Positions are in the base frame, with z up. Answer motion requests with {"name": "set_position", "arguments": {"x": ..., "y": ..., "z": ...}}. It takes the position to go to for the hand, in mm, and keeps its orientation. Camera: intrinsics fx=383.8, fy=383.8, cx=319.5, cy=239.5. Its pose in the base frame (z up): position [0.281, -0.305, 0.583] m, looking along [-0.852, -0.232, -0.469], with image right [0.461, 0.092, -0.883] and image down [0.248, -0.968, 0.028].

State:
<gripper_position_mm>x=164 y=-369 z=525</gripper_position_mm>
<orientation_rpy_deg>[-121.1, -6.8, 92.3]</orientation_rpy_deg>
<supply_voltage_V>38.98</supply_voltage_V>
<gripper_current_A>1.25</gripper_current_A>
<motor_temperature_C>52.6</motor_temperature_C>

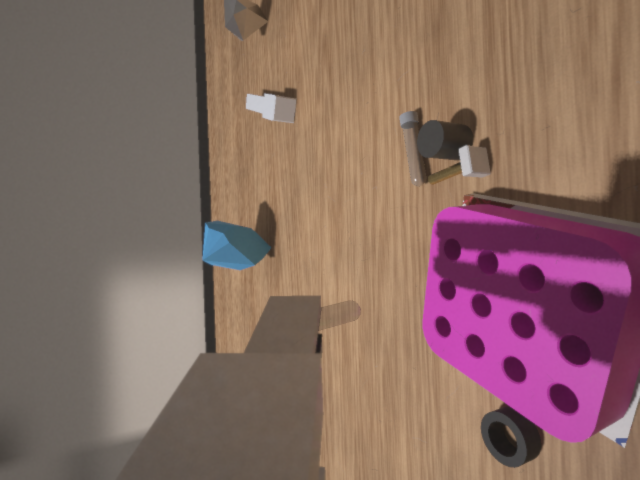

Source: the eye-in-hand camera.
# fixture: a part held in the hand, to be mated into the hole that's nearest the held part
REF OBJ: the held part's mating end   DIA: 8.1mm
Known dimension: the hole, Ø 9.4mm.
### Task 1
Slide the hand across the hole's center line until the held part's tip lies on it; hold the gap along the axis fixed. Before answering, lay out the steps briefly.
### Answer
Now at x=164 y=-369 z=525
Move by x=4 y=2 z=0
x: 164 + 4 = 168
y: -369 + 2 = -367
z: 525 + 0 = 525
Answer: {"name": "set_position", "arguments": {"x": 168, "y": -367, "z": 525}}
